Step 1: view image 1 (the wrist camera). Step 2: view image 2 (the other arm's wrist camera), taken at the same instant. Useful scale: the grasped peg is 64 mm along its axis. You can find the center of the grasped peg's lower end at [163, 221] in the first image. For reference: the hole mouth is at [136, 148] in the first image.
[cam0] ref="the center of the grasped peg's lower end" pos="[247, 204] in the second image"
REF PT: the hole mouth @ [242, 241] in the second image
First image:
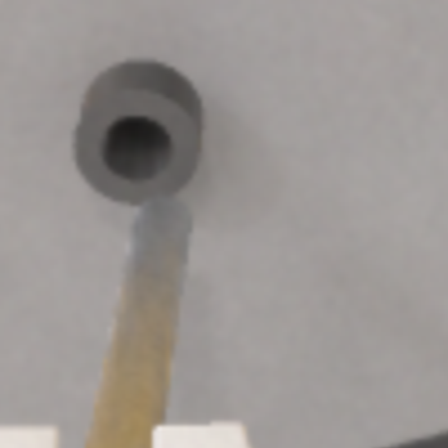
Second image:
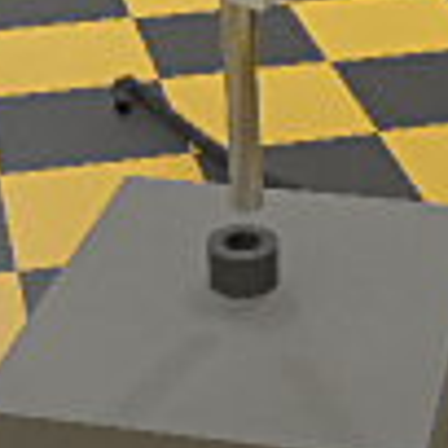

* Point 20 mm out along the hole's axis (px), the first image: [120, 236]
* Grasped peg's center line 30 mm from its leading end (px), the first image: [133, 388]
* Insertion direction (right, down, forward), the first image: [0.00, -0.38, 0.92]
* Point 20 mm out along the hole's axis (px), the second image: [240, 145]
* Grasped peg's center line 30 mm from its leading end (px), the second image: [239, 51]
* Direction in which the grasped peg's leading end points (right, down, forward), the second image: [0.03, 0.88, 0.47]
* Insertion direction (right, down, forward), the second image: [0.01, 0.88, 0.47]
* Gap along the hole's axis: 10 mm
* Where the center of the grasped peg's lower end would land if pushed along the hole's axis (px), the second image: [248, 253]
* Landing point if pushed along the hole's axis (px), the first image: [169, 177]
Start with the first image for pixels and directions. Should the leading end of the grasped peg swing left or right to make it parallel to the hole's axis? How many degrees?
Left, 1°
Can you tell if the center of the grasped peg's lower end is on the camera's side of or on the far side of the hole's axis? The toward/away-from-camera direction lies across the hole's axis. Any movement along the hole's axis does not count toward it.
Far side
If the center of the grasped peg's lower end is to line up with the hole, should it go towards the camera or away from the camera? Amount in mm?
Towards, 3 mm
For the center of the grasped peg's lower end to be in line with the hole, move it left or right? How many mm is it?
Left, 4 mm
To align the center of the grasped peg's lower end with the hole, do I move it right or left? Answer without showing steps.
Left
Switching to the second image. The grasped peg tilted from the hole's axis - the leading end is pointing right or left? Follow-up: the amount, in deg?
Right, 1°
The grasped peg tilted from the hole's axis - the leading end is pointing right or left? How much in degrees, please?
Right, 1°
